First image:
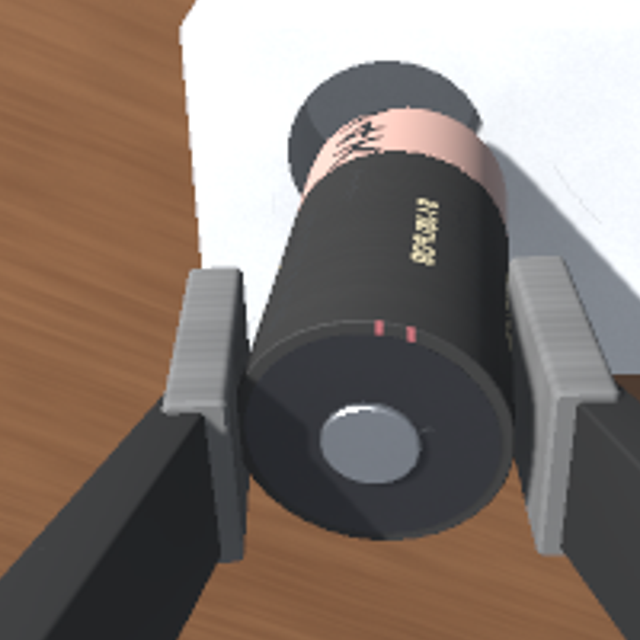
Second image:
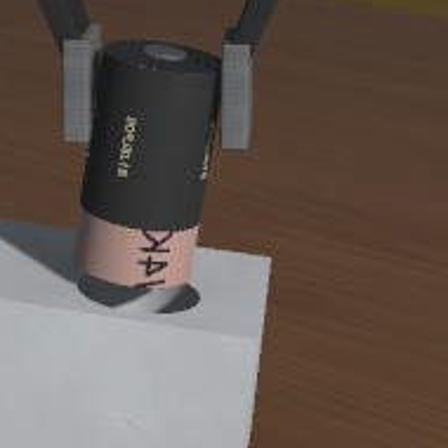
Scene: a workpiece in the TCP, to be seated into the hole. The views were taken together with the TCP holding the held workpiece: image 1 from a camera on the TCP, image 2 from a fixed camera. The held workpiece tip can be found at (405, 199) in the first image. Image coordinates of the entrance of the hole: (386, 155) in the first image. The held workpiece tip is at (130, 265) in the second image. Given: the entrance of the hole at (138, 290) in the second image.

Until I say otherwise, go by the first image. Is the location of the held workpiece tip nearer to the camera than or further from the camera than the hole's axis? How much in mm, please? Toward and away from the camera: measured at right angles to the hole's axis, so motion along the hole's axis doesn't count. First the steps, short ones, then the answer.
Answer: The first image: tip at (405, 199), hole at (386, 155)
The second image: tip at (130, 265), hole at (138, 290)
Let g be the gap along the axis, d the offset away from the first image's camera, and s the offset to the right in the first image
s ≈ 3.4 mm
In the first image it looks 7.1 mm out along the axis: 0.43 g + 0.9 d - 0.02 s = 7.1
In the second image it looks 6.5 mm out along the axis: 0.94 g + 0.35 d + 0.04 s = 6.5
Solving: g = 4.6 mm, d = 5.8 mm
So: 5.8 mm further
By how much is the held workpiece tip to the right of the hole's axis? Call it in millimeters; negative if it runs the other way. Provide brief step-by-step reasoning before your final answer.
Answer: Tip at (405, 199), hole at (386, 155)
Gap along the axis ≈ 4.7 mm
Pushed straight in, it lands at (405, 186)
Its miss has a component of 20.1 px to the right
Scale that way ≈ 5.93 px/mm
Offset = 20.1 / 5.93 = 3.4 mm
So: 3.4
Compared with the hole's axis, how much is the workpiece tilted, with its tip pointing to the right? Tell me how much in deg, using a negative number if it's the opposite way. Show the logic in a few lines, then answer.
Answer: Tip at (405, 199)
50 mm back along its center line: (378, 382)
If it were straight, that would be at (403, 385)
The difference has a component of 24.5 px to the left
At about 8.05 px/mm, that's 24.5 / 8.05 = 3.0 mm
Its back end leans asin(3.0 / 50) = 3° that way, so its tip points to the right
So: 3
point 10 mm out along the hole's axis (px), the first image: (385, 182)
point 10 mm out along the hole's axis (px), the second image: (141, 256)
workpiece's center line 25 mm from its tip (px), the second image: (144, 181)
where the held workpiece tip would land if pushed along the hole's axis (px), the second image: (128, 281)
